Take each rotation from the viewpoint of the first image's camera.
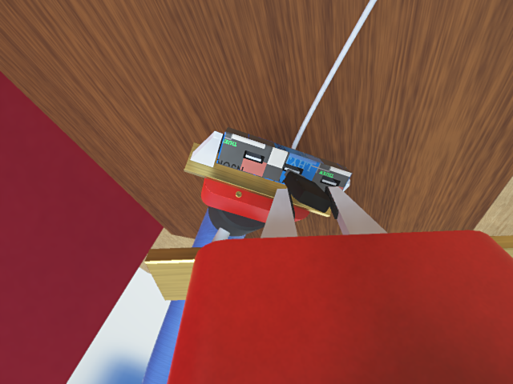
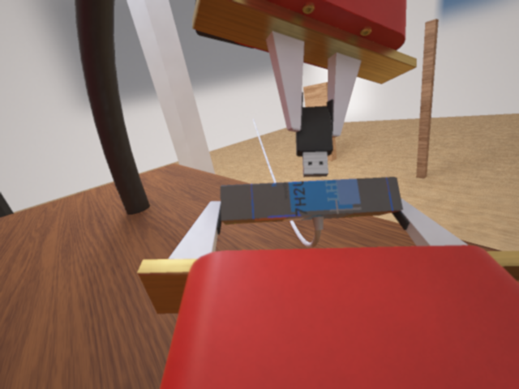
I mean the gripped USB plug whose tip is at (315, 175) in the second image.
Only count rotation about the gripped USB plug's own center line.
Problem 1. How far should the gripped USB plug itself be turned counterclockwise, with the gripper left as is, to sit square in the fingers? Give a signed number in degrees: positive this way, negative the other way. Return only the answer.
29.0
